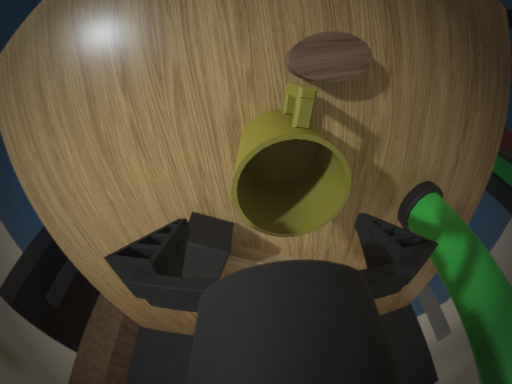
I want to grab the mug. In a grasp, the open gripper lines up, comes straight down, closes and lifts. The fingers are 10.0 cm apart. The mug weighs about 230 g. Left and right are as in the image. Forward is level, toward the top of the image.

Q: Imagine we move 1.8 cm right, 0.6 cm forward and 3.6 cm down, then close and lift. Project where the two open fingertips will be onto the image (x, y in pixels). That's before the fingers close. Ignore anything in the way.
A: [224, 183] and [359, 181]

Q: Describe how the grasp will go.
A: It's held firmly, and lifts cleanly.

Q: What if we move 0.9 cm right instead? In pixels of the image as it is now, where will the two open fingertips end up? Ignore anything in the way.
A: [203, 225] and [367, 219]

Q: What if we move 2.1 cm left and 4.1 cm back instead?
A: [175, 264] and [312, 263]
